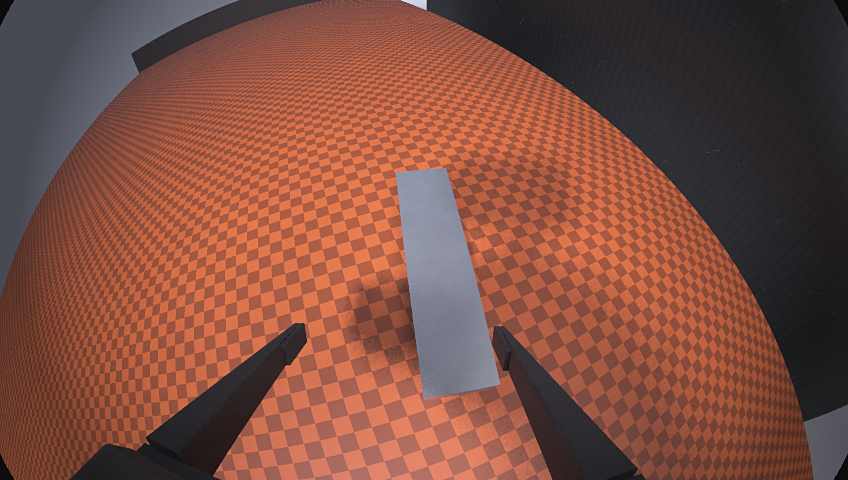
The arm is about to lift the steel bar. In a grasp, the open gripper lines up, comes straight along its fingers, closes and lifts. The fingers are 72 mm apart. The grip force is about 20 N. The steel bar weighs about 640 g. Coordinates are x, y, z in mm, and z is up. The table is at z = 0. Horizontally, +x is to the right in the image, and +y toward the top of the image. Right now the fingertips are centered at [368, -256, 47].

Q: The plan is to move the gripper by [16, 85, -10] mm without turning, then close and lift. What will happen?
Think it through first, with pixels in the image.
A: Open fingertips: [370, 191] and [497, 191]
Their height above the table: 37 mm
Way in: clear.
Between the pads: nothing. They close 25 mm short of it.
Answer: The fingers miss it, and close on air.
